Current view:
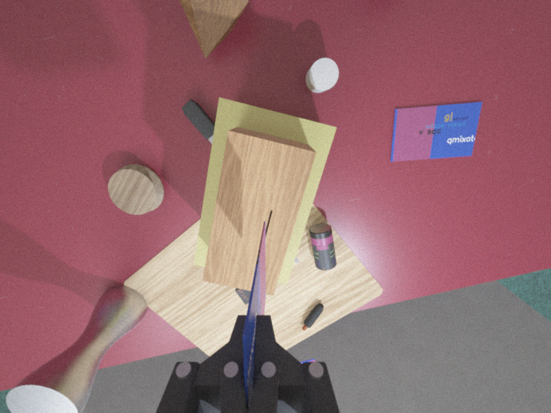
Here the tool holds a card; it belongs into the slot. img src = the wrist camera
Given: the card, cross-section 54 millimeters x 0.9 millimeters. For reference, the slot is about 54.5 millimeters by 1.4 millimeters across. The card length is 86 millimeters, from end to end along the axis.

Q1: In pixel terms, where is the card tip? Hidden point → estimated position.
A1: (264, 261)
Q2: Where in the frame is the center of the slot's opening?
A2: (263, 244)
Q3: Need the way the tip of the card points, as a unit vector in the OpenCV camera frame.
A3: [0.04, -0.31, 0.95]
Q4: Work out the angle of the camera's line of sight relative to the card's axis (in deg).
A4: 30
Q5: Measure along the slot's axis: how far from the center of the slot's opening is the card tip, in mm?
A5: 26.1 mm
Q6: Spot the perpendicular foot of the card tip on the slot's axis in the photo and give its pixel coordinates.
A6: (261, 264)
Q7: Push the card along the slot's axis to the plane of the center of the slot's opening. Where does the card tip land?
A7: (266, 241)
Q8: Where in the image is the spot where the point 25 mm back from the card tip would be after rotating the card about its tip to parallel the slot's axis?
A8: (262, 287)
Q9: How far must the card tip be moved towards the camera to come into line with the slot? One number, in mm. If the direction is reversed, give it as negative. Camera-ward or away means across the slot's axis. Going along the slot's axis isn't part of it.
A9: -2.5
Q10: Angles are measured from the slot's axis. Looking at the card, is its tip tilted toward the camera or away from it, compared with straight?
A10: away
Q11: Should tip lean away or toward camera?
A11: toward
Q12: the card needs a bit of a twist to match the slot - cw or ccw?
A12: cw
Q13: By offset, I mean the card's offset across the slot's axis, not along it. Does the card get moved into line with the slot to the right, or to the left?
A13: left
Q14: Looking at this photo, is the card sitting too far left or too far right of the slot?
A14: It's sitting too far right.
